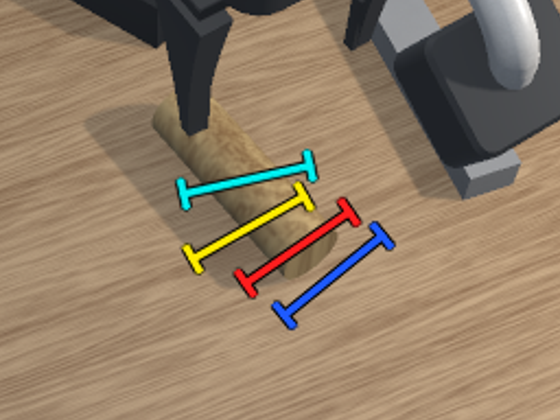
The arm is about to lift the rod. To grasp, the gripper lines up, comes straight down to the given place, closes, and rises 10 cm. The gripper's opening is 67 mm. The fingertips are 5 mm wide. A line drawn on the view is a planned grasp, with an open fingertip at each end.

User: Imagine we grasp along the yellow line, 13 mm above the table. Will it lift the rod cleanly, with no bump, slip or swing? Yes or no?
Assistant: Yes
